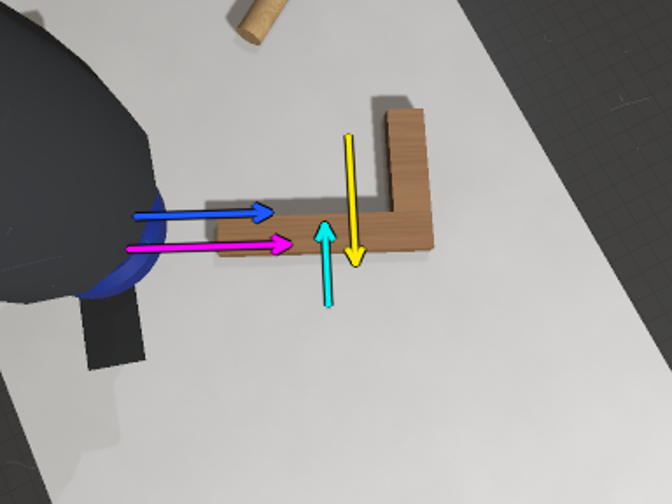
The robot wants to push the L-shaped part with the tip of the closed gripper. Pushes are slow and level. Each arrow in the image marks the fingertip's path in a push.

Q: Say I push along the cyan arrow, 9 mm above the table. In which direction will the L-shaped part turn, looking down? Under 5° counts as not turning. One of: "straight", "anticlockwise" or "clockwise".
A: clockwise
